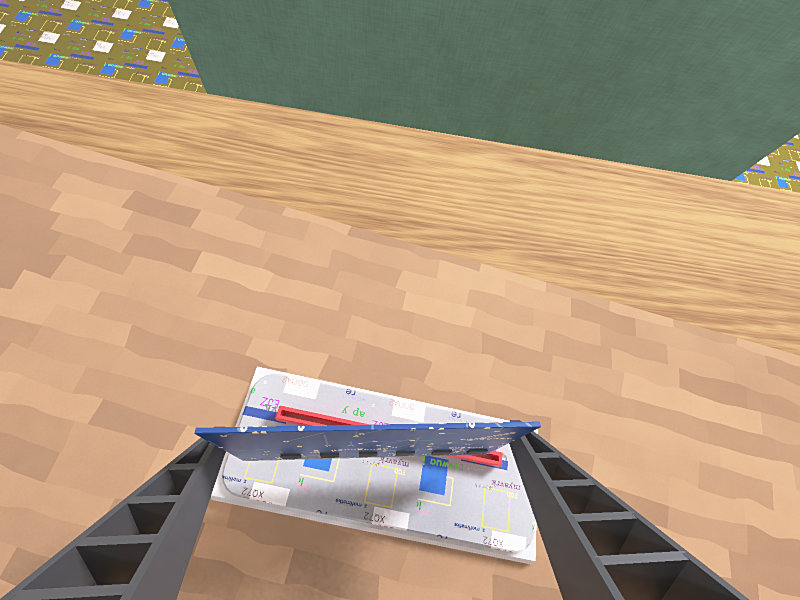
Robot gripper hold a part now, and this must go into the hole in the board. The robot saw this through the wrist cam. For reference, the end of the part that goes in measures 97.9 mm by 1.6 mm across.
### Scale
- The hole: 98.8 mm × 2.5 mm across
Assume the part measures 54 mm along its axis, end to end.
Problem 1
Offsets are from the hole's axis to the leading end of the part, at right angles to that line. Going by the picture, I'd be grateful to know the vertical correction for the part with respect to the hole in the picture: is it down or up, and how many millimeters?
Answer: Up, 8.7 mm
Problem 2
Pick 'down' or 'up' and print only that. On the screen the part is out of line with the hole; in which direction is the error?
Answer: down
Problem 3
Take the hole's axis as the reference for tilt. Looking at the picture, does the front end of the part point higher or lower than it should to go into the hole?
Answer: lower
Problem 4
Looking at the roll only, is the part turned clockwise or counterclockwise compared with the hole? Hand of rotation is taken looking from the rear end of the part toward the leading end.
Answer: counterclockwise
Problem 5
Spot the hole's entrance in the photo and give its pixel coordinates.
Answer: (390, 435)
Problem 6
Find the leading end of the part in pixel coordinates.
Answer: (369, 455)
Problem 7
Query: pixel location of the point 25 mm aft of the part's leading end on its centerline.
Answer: (372, 444)
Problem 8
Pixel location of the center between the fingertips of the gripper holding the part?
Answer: (372, 431)
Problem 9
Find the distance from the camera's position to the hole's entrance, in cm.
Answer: 17.7 cm
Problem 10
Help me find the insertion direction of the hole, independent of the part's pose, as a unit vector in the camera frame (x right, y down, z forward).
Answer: [-0.13, 0.43, 0.90]
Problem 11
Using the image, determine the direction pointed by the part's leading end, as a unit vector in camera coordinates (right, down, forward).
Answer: [-0.11, 0.50, 0.86]
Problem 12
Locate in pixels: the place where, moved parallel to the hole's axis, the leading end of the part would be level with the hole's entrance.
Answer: (368, 456)
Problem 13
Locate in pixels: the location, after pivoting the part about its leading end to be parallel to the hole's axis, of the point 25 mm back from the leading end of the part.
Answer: (373, 451)
